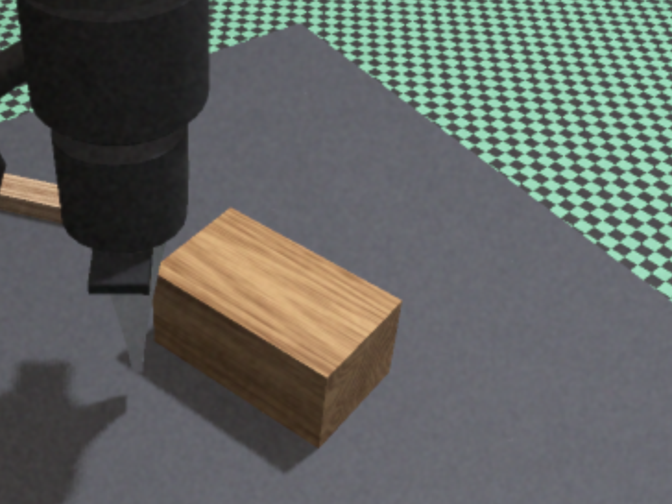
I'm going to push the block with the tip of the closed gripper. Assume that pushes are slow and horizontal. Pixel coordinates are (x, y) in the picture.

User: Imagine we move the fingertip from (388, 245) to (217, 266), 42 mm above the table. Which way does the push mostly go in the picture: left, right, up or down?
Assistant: left

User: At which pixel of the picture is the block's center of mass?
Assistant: (272, 322)

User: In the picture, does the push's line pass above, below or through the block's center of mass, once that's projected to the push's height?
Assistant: Above it

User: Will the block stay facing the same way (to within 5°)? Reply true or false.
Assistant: false
